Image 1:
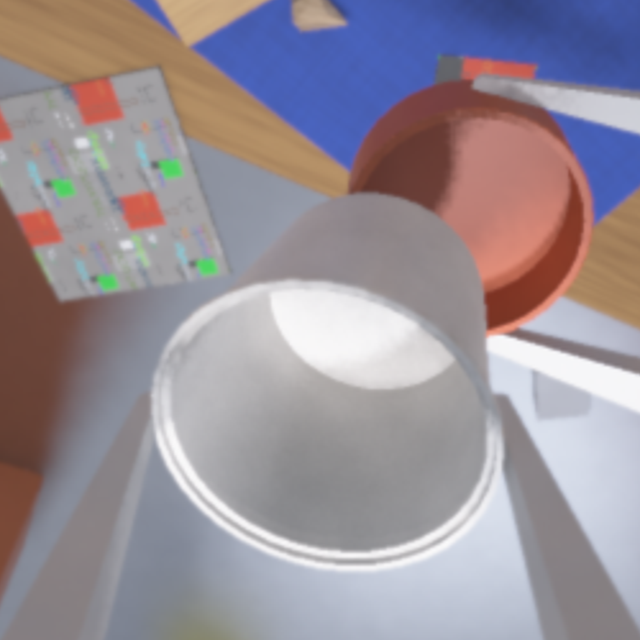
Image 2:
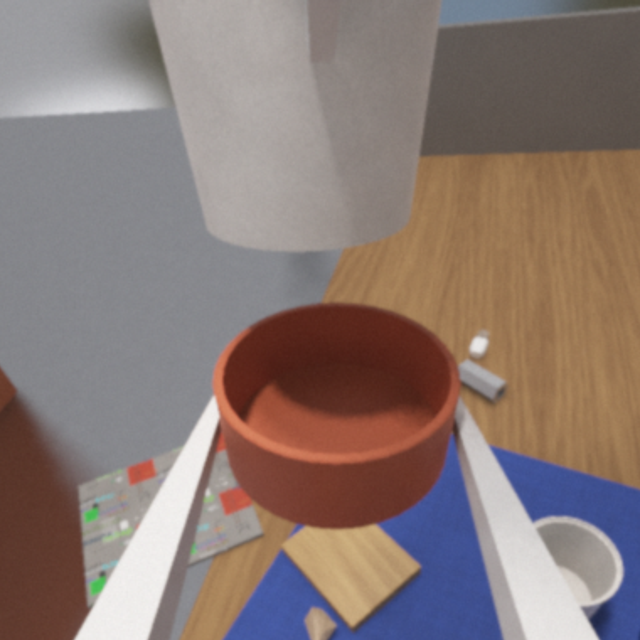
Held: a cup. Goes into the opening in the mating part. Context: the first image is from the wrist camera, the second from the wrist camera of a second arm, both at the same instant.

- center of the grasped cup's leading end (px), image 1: [372, 299]
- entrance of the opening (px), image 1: [466, 234]
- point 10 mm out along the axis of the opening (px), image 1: [469, 252]
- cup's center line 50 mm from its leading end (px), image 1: [323, 435]
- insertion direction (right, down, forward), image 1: [0.07, -0.59, 0.81]
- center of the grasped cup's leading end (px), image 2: [308, 216]
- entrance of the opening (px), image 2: [336, 368]
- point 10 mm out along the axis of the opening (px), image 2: [336, 336]
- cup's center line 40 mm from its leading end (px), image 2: [297, 9]
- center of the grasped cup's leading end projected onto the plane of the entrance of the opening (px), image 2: [312, 319]
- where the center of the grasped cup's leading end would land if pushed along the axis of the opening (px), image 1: [375, 242]
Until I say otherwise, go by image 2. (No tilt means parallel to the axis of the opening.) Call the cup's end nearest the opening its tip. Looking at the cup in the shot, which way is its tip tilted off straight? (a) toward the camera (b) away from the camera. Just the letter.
a
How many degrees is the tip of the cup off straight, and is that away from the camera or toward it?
8°, toward the camera
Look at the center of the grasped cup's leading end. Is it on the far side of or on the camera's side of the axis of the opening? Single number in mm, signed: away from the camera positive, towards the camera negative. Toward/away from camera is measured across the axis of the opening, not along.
+21.4
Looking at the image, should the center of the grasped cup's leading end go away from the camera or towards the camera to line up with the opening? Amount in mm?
towards, 21.4 mm
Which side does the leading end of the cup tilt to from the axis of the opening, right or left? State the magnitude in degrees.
right, 1°
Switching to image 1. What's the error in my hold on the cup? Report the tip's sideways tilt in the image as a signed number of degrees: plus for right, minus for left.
8°
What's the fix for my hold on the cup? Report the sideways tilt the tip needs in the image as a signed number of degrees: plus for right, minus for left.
-8°
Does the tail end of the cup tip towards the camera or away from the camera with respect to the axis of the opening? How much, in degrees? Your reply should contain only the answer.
towards, 1°
